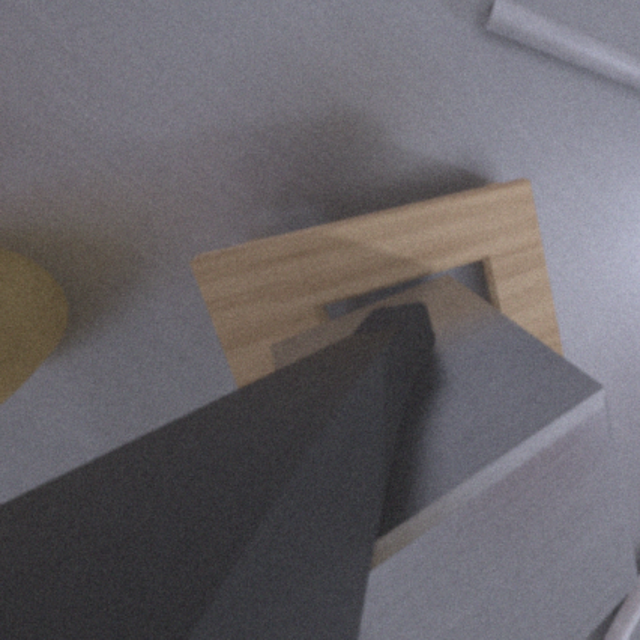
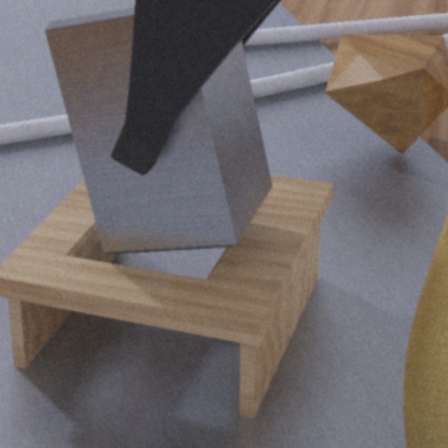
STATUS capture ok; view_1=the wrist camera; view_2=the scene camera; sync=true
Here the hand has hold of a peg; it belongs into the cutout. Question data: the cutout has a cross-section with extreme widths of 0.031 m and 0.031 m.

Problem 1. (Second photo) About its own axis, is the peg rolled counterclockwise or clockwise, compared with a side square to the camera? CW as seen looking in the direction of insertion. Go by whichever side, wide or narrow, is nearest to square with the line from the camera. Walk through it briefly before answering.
Across its tip, its midline runs from x=134, y=227 to x=251, y=219
Square to the camera, that would run from x=130, y=237 to x=253, y=209
So it's rolled about 23° clockwise
Answer: clockwise
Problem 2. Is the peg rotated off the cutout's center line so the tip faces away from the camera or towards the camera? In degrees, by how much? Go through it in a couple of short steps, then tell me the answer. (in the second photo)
Tip at x=191, y=223
10 mm back along its center line: x=181, y=182
If it were straight, that would be at x=190, y=183
The difference has a component of 2.0 px away from the camera
At about 1.96 px/mm, that's 2.0 / 1.96 = 1.0 mm
Its back end leans asin(1.0 / 10) = 6° that way, so its tip points towards the camera
Answer: 6 degrees towards
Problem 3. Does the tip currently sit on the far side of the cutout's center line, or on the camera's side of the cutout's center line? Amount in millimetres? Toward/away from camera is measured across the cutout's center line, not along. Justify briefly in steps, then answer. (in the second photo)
The second photo: tip at x=191, y=223, cutout at x=160, y=232
The first photo: tip at x=388, y=373, cutout at x=426, y=351
Let g be the gap along the axis, d the offset away from the second photo's camera, and s the offset to the right in the second photo
s ≈ 6.9 mm
In the second photo it looks 2.0 mm out along the axis: 0.88 g + 0.47 d - 0.01 s = 2.0
In the first photo it looks 1.9 mm out along the axis: 0.46 g + 0.82 d + 0.34 s = 1.9
Solving: g = 3.8 mm, d = -2.7 mm
Answer: 2.7 mm to the camera's side
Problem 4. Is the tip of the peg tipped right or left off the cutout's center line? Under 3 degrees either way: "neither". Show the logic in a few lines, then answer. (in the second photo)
Tip at x=191, y=223
10 mm back along its center line: x=181, y=182
If it were straight, that would be at x=190, y=183
The difference has a component of 9.2 px left
At about 4.56 px/mm, that's 9.2 / 4.56 = 2.0 mm
Its back end leans asin(2.0 / 10) = 12° that way, so its tip points right
Answer: right
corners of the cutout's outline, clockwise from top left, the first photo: x=320, y=308, x=485, y=260, x=513, y=387, x=365, y=447
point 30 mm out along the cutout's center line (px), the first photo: x=445, y=444
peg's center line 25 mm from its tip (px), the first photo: x=432, y=444
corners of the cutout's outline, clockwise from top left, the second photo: x=122, y=195, x=245, y=212, x=205, y=276, x=70, y=254
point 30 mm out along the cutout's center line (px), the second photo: x=157, y=110
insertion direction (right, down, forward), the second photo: [0.06, 0.92, 0.40]
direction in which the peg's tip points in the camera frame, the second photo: [0.25, 0.93, 0.28]
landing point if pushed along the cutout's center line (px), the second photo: x=191, y=238
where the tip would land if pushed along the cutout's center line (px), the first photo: x=388, y=364
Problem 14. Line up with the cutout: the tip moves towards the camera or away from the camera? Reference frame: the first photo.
towards
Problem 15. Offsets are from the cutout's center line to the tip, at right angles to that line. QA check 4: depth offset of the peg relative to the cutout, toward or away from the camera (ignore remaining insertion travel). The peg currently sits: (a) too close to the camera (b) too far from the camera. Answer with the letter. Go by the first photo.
b
